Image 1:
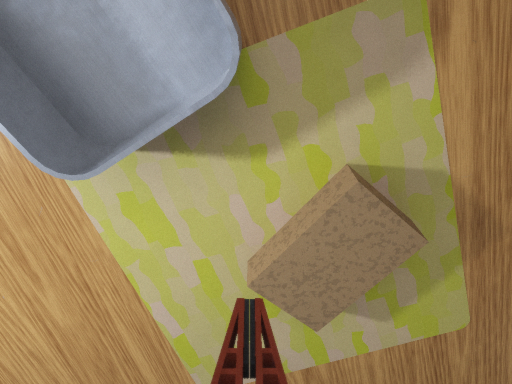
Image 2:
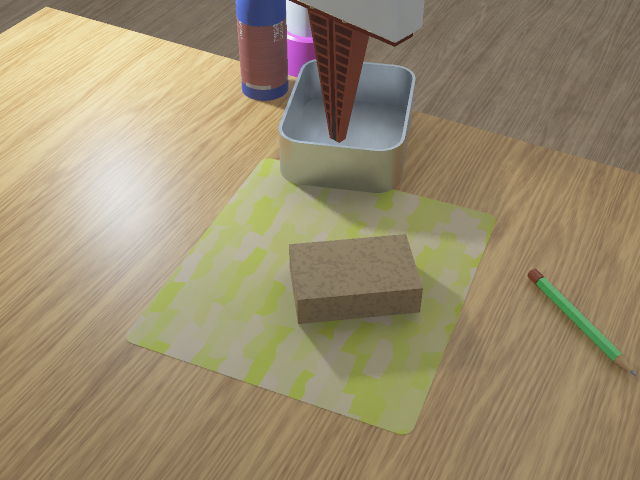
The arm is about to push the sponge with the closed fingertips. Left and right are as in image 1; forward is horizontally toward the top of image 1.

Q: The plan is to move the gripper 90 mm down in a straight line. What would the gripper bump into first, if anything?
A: Nothing
